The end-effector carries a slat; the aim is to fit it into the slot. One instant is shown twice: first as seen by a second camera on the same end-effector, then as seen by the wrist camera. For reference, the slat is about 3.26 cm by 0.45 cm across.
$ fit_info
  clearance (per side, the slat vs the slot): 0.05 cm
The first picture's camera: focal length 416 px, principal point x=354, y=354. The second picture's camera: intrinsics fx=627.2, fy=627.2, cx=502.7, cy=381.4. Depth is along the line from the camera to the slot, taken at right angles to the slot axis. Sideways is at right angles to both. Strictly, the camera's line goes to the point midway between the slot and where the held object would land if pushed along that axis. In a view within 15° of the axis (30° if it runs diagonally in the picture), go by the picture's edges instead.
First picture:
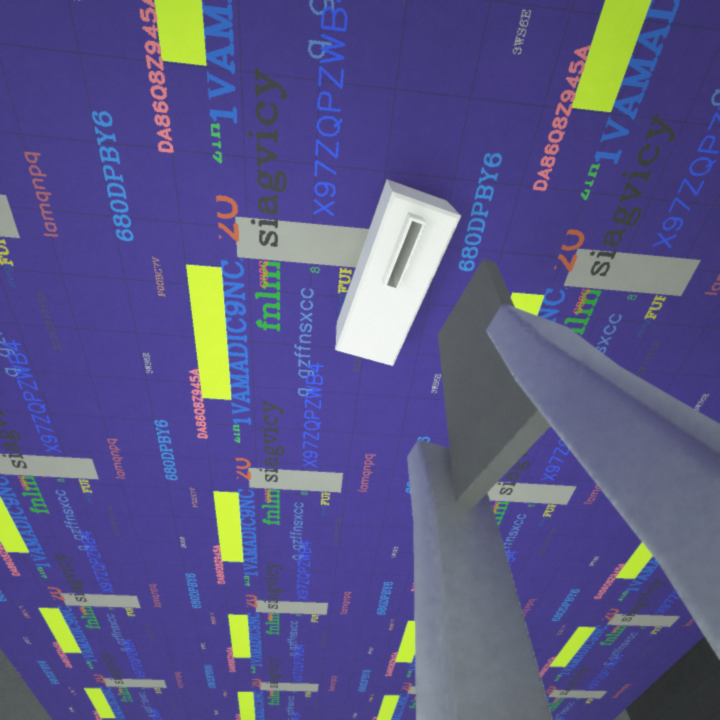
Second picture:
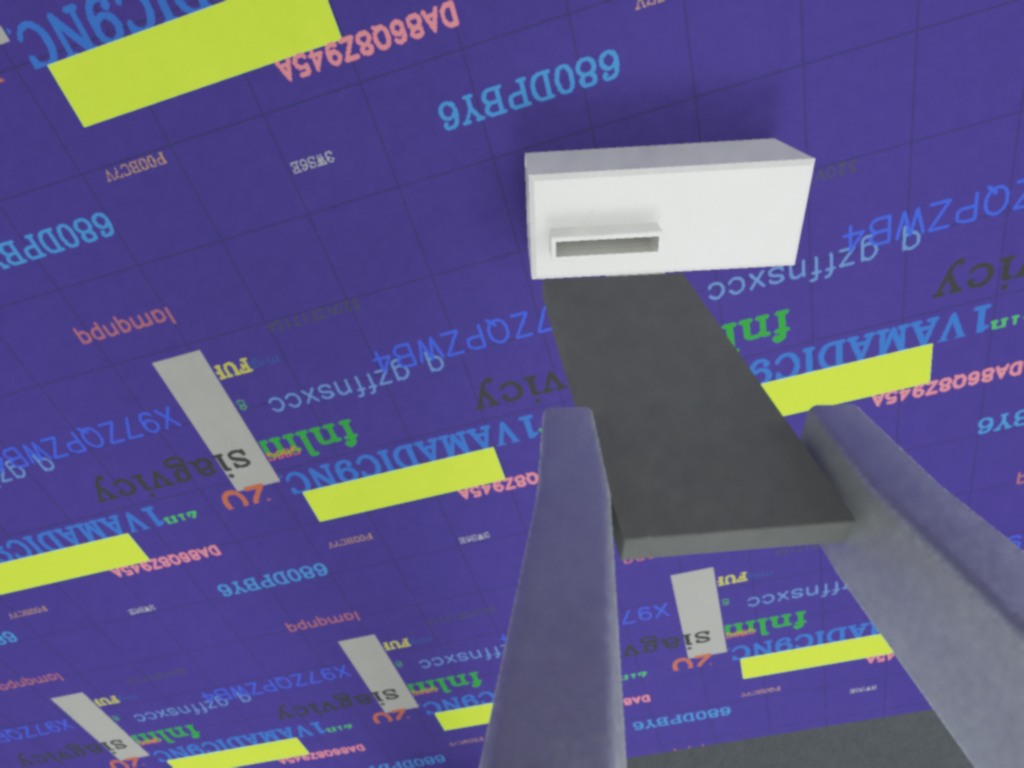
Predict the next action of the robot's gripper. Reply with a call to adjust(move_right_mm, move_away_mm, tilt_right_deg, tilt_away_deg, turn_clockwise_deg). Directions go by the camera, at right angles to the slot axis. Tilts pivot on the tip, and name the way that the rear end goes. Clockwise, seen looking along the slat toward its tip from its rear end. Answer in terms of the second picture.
adjust(2.7, 14.8, -2, -7, -3)
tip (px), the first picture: x=464, y=300
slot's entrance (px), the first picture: x=403, y=256
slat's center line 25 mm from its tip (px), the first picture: x=473, y=337
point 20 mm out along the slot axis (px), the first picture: x=409, y=270
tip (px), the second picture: x=612, y=284
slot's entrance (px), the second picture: x=607, y=246
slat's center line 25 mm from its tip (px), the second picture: x=641, y=343
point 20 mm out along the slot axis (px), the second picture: x=617, y=269
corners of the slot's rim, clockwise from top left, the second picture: x=555, y=241, x=659, y=235, x=658, y=251, x=555, y=257
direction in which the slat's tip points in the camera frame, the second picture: [-0.10, -0.60, 0.80]
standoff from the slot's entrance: 61 mm
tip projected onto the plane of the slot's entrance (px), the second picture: x=582, y=209
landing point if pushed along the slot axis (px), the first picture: x=434, y=248
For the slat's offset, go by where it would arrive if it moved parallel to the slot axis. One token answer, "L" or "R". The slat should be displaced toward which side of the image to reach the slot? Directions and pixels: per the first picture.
L
